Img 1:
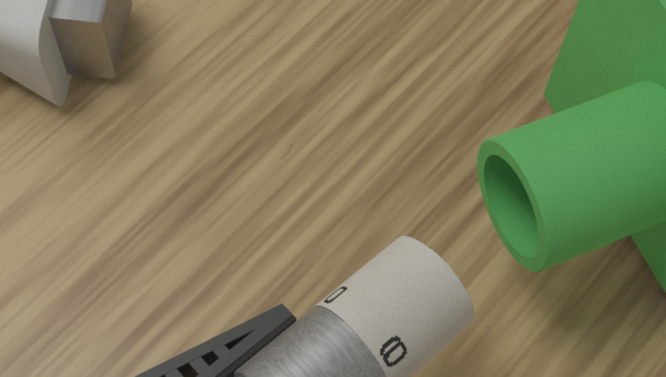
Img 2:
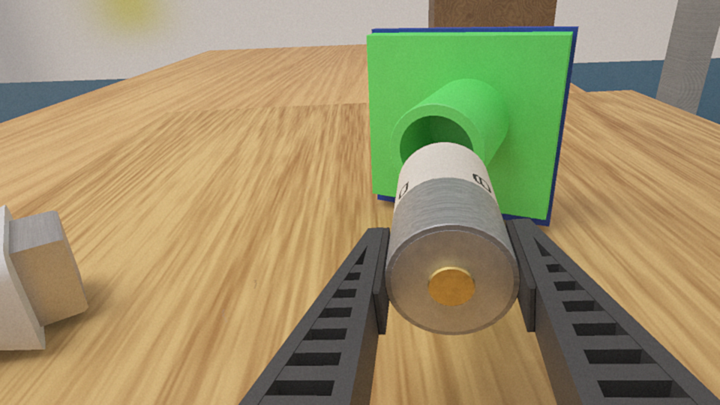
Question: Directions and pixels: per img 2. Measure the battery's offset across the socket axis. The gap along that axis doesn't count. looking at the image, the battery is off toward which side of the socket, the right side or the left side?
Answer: the right side
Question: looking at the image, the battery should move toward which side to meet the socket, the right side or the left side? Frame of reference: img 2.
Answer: the left side
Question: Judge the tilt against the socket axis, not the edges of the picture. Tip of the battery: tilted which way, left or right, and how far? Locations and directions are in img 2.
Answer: 18° to the left
